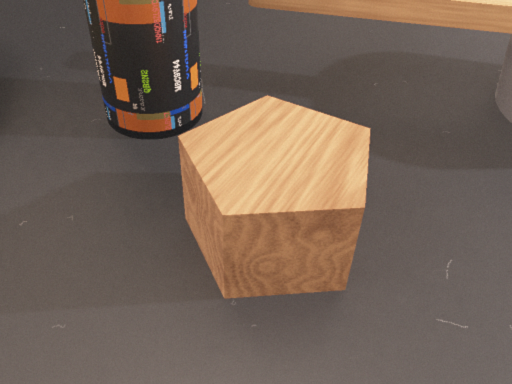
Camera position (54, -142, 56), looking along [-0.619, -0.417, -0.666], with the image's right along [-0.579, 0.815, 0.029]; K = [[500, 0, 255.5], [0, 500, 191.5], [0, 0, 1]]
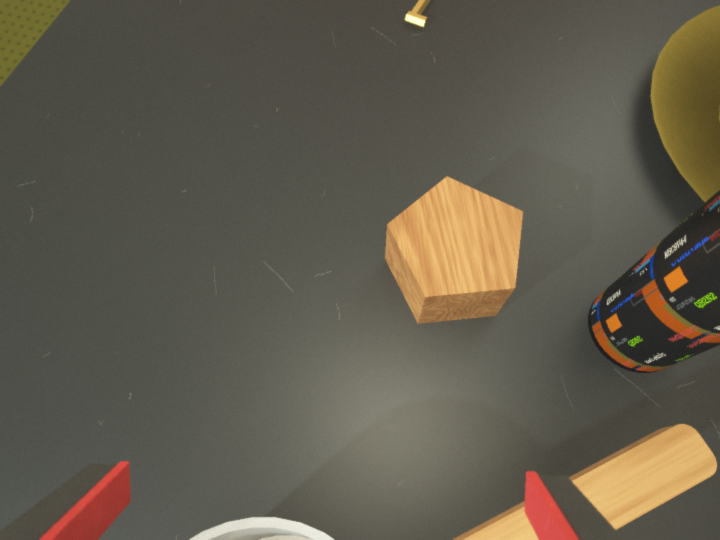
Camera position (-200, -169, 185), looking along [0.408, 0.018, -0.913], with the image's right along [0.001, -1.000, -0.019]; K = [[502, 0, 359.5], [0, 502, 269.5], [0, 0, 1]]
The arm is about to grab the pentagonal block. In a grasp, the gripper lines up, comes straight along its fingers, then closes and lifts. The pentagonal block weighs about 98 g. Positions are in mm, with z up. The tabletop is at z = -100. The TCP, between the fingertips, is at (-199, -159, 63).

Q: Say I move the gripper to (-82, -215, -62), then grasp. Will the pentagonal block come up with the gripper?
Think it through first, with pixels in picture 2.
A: Open fingertips: (373, 254) and (536, 256)
Their height above the table: 38 mm
Way in: clear.
The fingers overlap it by 9 mm from their tips.
Width at the pads: 64 mm
Once gripped, the pads press on it about 20° from head-on.
Weight: about 98 g
Center of mass: (453, 255)
The pads can hold that.
Answer: Yes

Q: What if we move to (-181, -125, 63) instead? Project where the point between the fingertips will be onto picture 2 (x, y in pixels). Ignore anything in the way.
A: (185, 403)

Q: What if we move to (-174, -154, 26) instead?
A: (321, 400)

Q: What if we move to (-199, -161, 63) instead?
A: (337, 486)

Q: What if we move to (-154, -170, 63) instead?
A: (372, 296)

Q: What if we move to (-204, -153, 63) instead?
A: (297, 513)

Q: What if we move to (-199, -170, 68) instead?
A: (377, 485)
